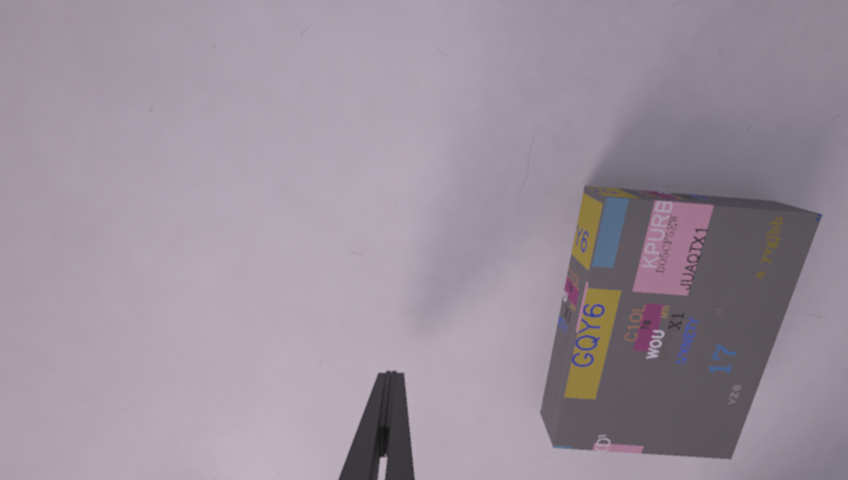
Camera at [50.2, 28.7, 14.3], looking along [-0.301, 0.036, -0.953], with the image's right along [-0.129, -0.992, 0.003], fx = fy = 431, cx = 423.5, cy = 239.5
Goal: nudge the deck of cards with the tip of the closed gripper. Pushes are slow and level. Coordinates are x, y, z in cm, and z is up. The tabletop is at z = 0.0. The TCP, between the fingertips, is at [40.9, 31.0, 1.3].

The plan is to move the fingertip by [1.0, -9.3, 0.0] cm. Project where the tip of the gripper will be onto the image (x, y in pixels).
[659, 329]

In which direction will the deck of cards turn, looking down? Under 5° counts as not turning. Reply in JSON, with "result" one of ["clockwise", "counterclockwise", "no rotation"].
{"result": "no rotation"}
